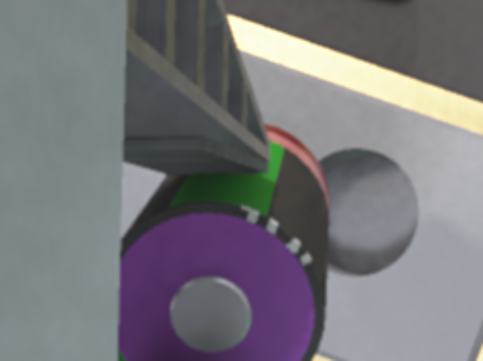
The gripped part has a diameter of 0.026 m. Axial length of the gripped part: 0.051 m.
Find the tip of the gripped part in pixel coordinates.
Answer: (248, 201)
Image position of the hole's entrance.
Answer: (354, 212)
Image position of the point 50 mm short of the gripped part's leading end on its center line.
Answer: (211, 312)
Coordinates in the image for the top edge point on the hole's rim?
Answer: (354, 148)
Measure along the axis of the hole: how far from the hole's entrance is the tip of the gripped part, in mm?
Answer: Unclear when looking along the axis: roughly 43 to 65 mm. A look from the side would help.
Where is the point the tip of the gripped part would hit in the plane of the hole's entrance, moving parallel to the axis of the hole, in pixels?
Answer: (320, 217)
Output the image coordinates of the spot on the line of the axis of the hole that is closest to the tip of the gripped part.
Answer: (294, 194)
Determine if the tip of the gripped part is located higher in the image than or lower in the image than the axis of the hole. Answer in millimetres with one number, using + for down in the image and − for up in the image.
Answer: 1.0
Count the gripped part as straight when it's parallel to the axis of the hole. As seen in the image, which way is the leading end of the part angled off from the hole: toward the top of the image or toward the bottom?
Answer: top
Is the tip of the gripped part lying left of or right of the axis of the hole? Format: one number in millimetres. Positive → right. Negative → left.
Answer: -7.4
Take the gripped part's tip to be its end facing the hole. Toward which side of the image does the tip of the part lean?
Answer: Left
